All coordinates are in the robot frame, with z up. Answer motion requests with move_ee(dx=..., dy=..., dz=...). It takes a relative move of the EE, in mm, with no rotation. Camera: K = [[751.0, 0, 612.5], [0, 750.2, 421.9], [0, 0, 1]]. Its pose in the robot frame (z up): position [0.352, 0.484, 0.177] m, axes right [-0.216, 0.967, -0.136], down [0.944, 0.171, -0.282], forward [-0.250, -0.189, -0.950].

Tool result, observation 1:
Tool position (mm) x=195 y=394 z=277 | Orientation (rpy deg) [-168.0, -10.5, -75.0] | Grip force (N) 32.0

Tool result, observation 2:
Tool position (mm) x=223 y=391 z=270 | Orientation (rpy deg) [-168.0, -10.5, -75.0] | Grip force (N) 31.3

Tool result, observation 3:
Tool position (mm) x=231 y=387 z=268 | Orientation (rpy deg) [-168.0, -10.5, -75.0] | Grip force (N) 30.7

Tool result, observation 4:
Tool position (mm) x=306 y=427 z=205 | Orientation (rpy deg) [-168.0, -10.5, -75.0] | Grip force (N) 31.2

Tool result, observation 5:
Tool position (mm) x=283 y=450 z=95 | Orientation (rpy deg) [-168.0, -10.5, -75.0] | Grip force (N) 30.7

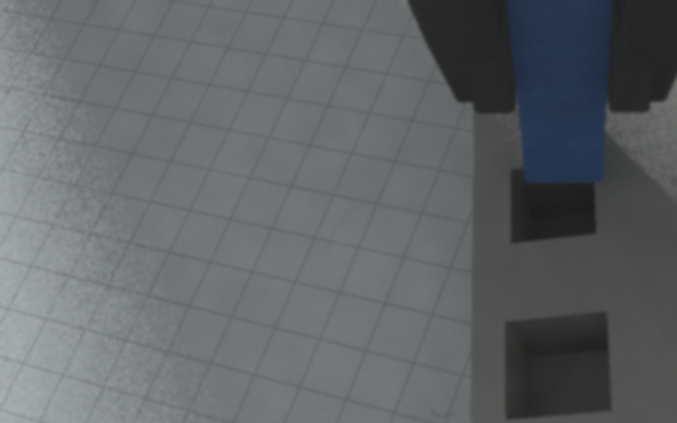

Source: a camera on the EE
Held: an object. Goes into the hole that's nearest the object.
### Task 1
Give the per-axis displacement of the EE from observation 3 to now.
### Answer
x=52 y=63 z=-173
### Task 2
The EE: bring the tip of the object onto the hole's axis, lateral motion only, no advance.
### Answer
move_ee(dx=7, dy=-1, dz=0)
